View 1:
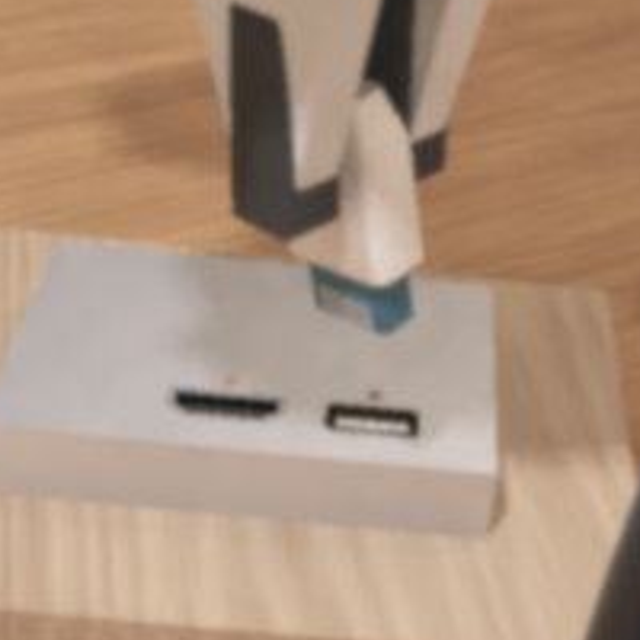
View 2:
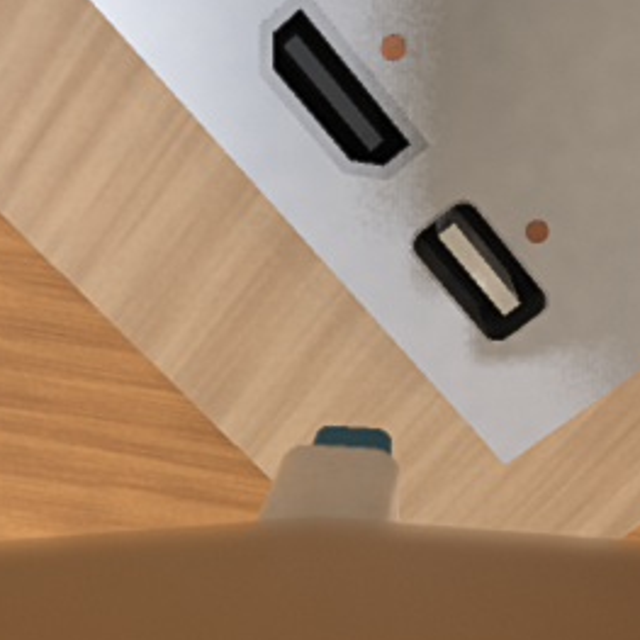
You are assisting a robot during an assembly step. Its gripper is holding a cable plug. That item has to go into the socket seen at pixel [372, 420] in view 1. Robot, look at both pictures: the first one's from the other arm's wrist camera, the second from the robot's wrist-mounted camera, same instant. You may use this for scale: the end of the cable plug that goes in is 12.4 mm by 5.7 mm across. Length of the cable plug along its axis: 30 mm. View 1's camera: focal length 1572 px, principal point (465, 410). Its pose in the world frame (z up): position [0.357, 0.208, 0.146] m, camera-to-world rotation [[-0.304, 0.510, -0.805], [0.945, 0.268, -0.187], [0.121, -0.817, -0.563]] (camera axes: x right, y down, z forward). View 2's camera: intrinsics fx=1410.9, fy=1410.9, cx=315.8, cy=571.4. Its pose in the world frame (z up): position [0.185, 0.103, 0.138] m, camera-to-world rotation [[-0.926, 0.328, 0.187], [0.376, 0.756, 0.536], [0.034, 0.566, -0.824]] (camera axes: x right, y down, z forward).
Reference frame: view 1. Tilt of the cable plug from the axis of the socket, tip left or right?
Right
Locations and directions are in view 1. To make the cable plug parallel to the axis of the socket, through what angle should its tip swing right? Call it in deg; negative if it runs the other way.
-12
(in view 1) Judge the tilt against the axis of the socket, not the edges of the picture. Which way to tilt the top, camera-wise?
Away from the camera.
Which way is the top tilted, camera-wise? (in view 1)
Toward the camera.
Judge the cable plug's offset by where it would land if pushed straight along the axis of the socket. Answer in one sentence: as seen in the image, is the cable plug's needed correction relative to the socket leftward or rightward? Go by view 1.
Its needed correction is rightward.
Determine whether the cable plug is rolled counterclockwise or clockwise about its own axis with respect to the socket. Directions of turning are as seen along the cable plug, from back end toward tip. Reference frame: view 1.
Clockwise
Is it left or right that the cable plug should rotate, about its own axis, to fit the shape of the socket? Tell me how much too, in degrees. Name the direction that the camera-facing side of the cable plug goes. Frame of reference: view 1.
Right, 40°
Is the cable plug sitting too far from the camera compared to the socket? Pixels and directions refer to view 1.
No
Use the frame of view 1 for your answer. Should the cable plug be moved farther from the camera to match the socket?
Yes
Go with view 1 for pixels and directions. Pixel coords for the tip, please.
(364, 311)
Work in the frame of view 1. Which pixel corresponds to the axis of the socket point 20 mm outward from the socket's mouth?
(385, 296)
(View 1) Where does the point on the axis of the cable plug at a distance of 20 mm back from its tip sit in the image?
(343, 166)
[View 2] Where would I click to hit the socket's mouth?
(480, 273)
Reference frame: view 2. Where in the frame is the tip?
(352, 501)
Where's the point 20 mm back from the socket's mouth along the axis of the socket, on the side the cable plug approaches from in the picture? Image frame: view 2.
(514, 376)
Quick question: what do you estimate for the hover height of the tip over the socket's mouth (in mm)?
26.1 mm
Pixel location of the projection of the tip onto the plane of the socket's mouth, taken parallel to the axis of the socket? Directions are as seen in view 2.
(336, 351)
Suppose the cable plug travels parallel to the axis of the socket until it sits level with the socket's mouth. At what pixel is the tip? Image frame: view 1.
(347, 481)
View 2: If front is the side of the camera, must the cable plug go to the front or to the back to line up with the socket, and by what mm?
To the front, 4.2 mm.
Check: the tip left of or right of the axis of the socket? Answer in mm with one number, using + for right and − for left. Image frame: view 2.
-14.0
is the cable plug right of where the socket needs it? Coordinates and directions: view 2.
no
